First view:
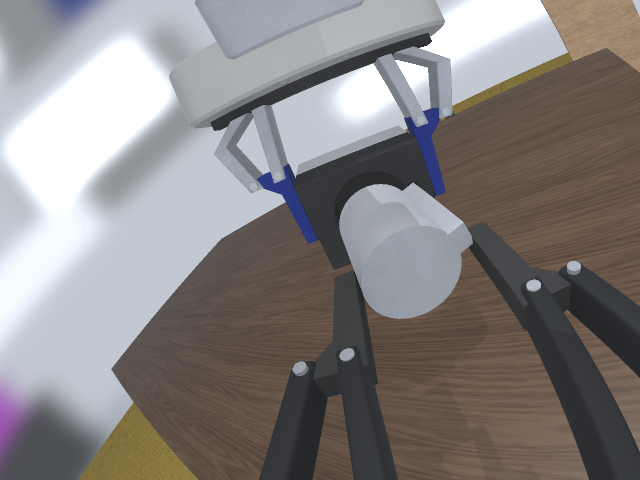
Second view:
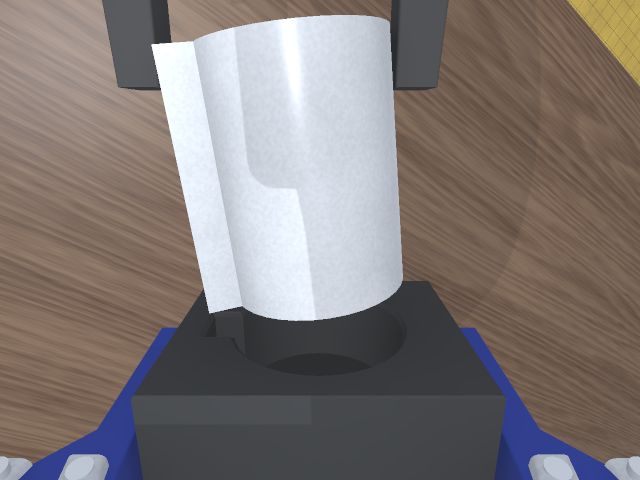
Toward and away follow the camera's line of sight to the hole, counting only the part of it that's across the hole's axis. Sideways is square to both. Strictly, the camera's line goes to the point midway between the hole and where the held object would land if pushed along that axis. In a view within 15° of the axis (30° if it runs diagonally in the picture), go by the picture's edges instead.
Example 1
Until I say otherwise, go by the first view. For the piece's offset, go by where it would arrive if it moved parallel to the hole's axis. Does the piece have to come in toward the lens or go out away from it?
in
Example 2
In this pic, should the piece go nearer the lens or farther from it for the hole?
Nearer
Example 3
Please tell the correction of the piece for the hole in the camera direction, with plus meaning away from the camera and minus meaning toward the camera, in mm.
-2.6 mm
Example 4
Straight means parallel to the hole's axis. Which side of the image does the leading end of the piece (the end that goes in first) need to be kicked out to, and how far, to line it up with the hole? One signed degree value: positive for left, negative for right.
-6°
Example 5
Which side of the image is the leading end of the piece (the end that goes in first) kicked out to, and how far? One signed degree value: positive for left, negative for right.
6°
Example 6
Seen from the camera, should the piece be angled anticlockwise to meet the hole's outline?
No
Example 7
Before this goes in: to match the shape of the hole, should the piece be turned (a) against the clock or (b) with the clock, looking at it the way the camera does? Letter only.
b
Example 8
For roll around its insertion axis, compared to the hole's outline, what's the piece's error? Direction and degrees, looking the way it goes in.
Counterclockwise 16°
